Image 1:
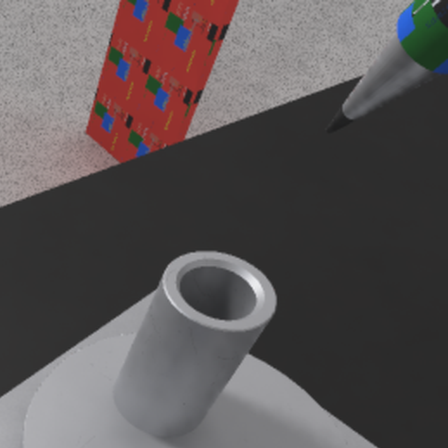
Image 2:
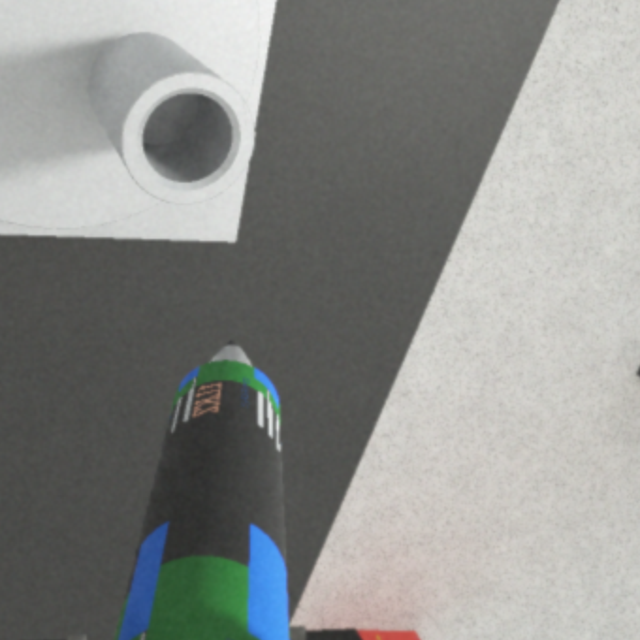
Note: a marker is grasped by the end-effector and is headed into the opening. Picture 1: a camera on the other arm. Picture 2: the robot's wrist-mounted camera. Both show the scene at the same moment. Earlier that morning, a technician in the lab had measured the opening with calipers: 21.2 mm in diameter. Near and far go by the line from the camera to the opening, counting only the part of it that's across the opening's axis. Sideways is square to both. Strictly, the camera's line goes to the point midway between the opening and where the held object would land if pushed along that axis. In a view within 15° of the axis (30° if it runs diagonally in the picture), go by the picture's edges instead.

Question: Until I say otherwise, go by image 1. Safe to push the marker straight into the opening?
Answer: No. Swing the marker's rear end 17 deg left and 13 deg away from the camera, pivoting on its leading end. Move the marker 4.3 mm left and 34.6 mm toward the camera. Then guide it straight in.
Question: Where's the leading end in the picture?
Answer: (329, 130)
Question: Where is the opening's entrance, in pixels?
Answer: (219, 288)
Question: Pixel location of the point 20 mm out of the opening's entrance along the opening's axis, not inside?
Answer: (250, 233)
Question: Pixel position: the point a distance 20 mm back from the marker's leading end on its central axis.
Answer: (390, 77)
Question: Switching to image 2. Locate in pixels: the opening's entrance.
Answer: (189, 140)
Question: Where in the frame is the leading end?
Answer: (232, 343)
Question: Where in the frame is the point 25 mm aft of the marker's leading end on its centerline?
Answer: (227, 393)
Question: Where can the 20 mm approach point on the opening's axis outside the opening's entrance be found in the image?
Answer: (213, 167)
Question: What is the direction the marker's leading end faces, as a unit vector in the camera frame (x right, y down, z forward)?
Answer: [0.00, -0.22, 0.98]
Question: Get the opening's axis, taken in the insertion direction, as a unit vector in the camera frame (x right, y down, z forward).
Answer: [-0.32, -0.37, 0.87]
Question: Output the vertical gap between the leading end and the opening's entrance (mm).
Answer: 32.2
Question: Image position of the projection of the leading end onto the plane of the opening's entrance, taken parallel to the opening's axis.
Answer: (194, 278)
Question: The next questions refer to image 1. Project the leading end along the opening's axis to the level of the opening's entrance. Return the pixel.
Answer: (273, 226)
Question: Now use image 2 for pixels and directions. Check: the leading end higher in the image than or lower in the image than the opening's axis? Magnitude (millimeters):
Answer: 34.8 mm lower
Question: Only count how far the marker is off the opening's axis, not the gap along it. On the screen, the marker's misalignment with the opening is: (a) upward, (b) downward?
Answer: (b) downward
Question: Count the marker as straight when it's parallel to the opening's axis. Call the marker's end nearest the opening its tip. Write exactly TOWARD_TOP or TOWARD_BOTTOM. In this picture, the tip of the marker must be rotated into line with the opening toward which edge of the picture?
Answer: TOWARD_TOP
